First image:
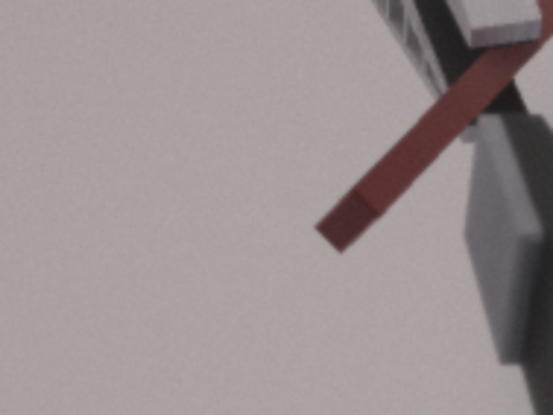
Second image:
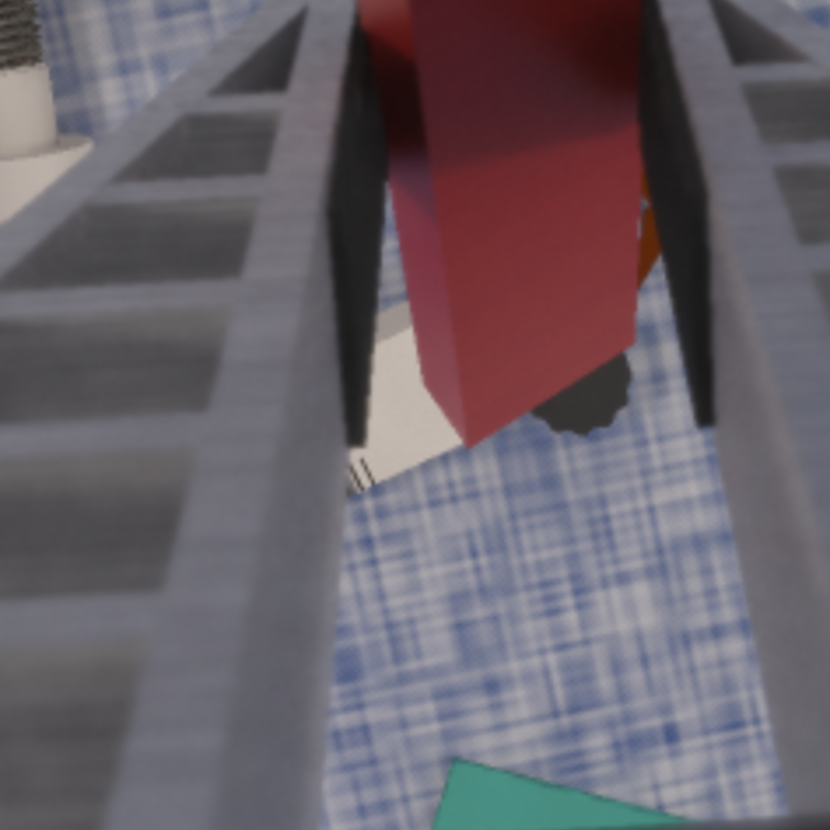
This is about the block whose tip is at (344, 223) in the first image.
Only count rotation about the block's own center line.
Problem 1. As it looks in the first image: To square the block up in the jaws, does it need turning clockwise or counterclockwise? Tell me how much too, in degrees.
31° counterclockwise
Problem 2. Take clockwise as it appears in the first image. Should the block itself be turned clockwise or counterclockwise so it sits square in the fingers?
Counterclockwise
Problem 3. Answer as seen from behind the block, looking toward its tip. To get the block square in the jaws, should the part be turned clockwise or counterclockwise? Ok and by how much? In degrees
31° clockwise
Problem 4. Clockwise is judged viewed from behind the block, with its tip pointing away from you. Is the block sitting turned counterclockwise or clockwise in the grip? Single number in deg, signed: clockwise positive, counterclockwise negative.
-31
